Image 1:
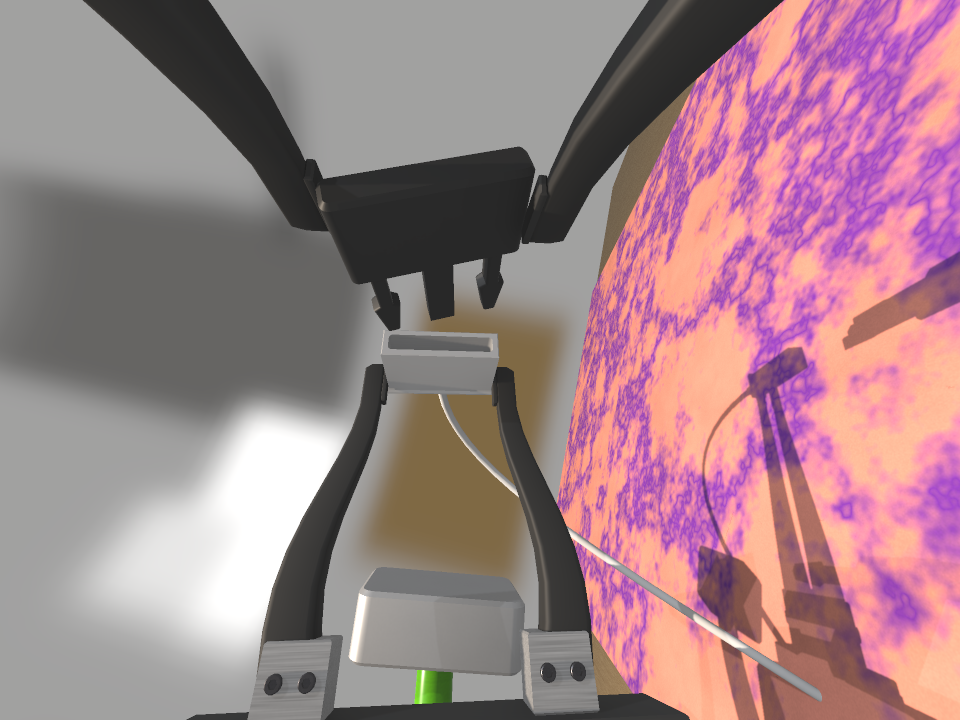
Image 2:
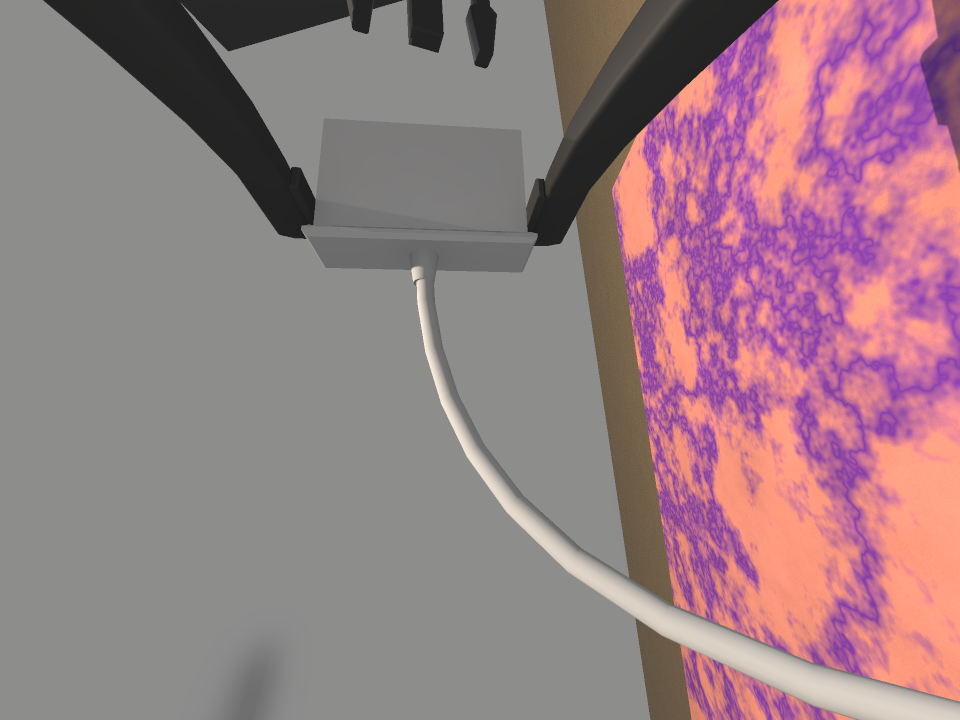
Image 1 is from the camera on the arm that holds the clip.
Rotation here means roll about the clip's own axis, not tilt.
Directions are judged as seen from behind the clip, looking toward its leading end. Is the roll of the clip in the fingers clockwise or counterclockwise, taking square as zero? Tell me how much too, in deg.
counterclockwise, 15°

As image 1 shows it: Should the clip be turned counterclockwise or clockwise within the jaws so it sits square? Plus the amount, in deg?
clockwise, 15°

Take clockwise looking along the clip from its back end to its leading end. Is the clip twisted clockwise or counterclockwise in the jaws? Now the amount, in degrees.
counterclockwise, 15°

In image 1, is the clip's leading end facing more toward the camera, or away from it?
away
